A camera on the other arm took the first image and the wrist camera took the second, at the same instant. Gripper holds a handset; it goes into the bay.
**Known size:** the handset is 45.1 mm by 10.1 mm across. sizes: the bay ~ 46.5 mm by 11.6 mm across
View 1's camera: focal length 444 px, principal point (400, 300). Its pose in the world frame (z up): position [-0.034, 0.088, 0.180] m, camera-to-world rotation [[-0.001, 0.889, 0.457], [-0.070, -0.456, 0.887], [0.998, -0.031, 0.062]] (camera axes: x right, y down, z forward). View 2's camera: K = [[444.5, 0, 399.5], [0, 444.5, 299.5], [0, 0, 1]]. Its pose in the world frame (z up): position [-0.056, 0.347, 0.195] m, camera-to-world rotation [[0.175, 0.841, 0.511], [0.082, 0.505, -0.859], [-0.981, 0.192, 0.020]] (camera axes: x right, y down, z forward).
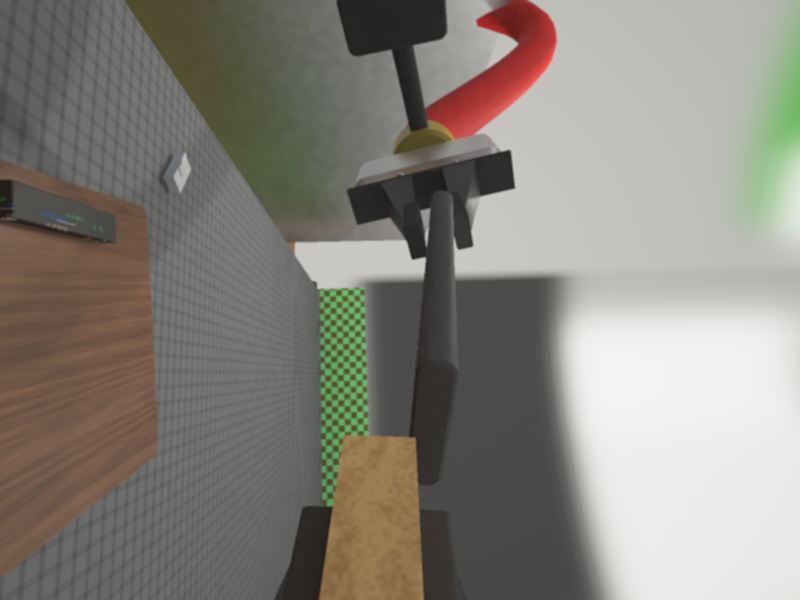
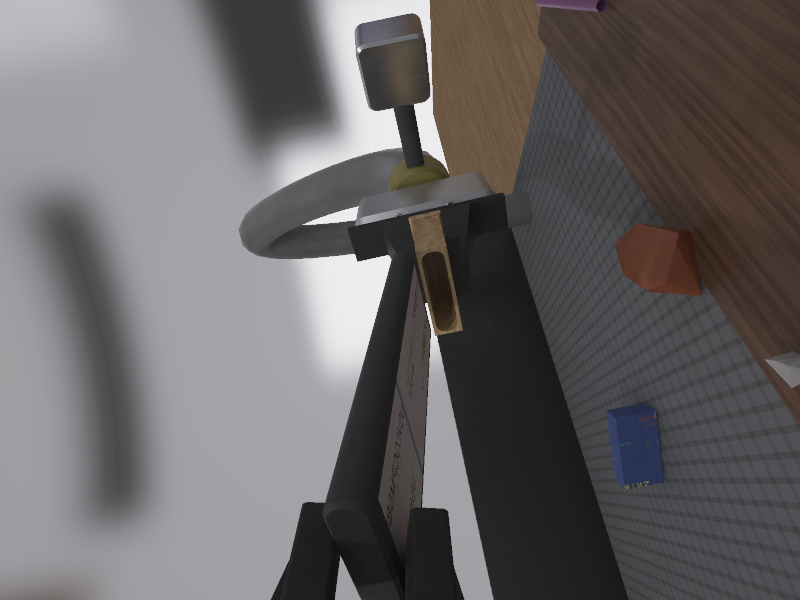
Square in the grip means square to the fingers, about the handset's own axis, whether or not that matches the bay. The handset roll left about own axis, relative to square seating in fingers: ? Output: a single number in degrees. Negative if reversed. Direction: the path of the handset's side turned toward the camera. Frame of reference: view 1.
-17

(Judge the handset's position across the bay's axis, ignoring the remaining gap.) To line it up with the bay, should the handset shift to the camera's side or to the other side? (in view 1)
the other side

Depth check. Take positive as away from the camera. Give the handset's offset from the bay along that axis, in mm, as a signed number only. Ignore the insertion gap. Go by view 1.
-10.5

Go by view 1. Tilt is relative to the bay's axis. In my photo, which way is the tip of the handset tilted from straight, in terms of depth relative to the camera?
Away from the camera

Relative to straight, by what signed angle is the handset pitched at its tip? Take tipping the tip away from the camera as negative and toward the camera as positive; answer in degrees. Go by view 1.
-4°
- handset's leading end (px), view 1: (429, 431)
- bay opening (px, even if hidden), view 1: (376, 516)
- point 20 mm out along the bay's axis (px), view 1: (379, 451)
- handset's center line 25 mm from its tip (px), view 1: (432, 367)
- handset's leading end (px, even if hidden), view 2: (412, 295)
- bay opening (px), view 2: (440, 293)
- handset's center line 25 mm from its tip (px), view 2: (408, 324)
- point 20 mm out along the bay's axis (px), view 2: (444, 315)
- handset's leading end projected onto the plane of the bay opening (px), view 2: (410, 279)
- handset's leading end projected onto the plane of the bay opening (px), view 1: (434, 484)

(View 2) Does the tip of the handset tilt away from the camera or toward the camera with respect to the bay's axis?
away

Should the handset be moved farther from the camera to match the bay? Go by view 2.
Yes

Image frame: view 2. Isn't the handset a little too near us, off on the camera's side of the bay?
Yes
